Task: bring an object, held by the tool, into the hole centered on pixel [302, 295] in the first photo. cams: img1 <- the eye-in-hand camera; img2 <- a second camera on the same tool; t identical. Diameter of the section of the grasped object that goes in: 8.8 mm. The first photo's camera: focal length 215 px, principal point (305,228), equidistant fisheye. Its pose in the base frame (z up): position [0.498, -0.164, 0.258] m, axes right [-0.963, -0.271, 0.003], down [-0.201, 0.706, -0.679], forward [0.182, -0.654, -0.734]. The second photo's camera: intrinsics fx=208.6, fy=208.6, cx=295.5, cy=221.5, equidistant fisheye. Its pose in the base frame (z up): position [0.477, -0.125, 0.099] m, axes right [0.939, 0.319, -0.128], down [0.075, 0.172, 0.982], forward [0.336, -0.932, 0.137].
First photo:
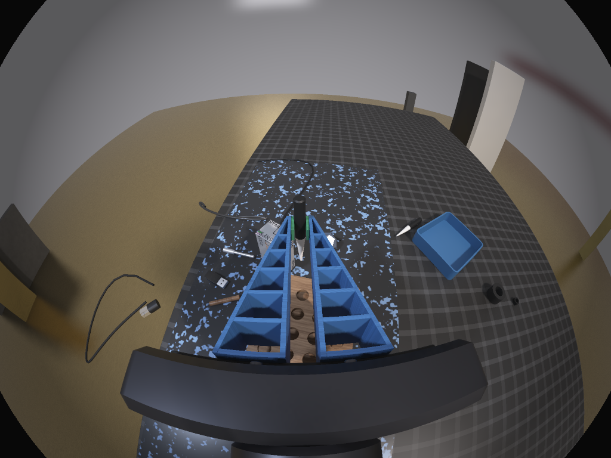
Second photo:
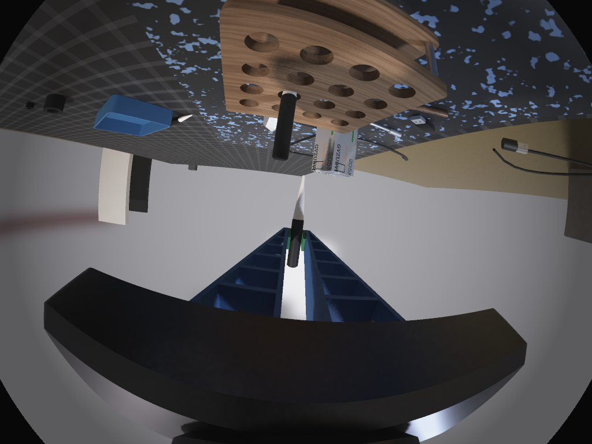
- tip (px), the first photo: (301,260)
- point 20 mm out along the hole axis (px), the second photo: (308,140)
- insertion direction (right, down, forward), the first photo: [0.00, 0.68, 0.73]

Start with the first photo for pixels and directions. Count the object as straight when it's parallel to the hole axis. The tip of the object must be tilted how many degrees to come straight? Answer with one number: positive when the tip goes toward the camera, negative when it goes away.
-2°

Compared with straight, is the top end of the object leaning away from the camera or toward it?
Away
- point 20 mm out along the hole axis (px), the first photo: (302,286)
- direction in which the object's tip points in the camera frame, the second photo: [0.12, -0.98, -0.17]
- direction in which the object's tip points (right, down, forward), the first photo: [0.00, 0.71, 0.71]
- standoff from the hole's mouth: 43.9 mm

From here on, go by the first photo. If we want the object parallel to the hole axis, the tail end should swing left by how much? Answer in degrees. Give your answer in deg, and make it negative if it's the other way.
0

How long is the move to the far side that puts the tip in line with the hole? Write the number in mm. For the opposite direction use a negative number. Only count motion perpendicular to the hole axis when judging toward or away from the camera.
-16.9

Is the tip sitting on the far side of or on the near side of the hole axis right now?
far side
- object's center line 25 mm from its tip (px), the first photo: (300,243)
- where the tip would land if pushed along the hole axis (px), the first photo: (301,281)
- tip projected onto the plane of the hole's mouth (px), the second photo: (310,122)
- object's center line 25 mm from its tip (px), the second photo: (299,207)
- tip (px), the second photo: (303,175)
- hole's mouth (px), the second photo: (311,115)

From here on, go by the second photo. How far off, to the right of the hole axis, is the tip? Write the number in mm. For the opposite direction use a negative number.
-0.2
